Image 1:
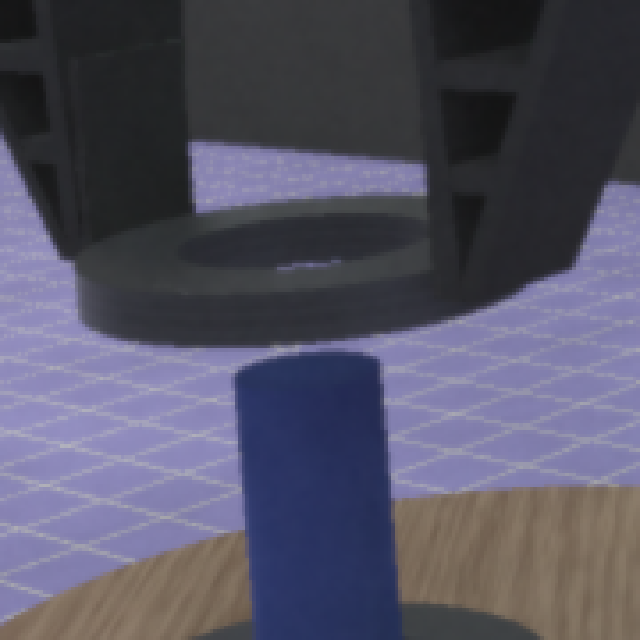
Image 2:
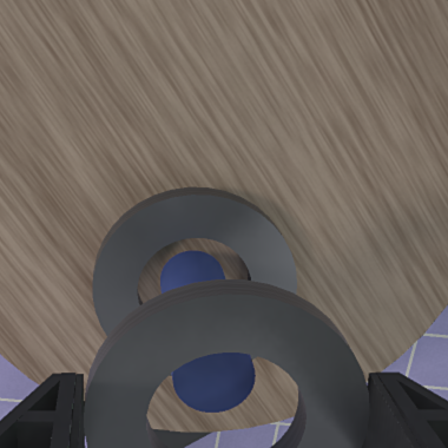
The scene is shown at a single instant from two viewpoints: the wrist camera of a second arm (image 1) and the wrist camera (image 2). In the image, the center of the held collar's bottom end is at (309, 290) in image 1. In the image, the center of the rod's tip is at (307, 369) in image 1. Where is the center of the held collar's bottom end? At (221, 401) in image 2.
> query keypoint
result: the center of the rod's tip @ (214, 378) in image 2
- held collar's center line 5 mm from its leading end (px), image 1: (305, 245)
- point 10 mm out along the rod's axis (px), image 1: (300, 280)
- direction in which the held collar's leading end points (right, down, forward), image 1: [0.07, 0.99, 0.09]
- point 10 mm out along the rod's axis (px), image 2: (221, 411)
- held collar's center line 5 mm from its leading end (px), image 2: (225, 419)
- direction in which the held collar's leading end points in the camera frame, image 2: [0.00, -0.31, 0.95]
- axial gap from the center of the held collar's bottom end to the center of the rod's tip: 8.6 mm
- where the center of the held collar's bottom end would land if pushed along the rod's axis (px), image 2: (215, 373)
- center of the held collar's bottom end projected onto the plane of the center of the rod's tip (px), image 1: (315, 367)

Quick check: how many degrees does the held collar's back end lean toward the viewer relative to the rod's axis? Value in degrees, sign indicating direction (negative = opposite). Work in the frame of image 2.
0

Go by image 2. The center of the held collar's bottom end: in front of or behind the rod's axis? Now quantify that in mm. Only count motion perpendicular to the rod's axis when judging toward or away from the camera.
in front, 1.0 mm

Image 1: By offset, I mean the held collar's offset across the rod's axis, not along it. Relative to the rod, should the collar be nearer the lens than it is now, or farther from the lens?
Nearer

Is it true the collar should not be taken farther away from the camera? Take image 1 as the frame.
Yes
